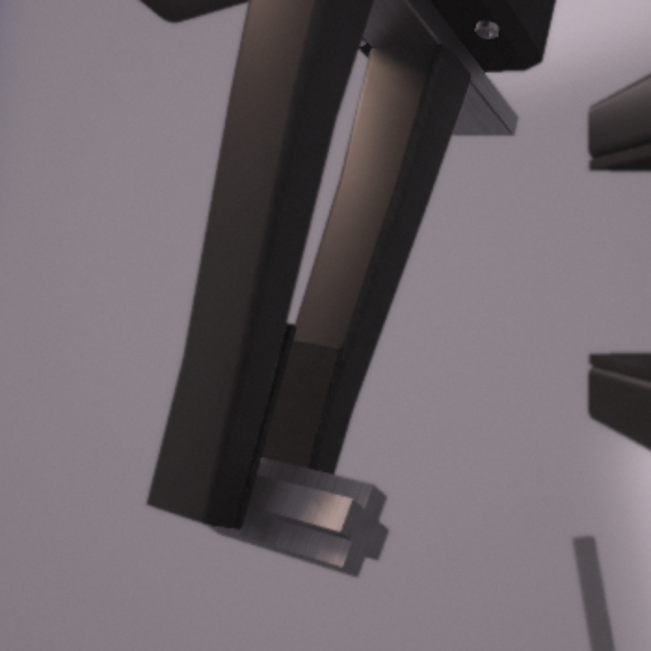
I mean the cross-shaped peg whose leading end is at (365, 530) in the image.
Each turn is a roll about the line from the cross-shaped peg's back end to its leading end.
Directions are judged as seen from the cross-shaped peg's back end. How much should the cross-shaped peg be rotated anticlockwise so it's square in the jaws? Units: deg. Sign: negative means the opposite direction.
-15
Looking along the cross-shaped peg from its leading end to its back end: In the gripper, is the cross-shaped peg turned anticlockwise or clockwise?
Clockwise
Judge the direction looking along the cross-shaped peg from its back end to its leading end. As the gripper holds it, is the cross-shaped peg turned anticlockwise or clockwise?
Anticlockwise
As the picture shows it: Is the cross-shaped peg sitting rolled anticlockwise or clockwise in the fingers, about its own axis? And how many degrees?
Clockwise, 15 degrees
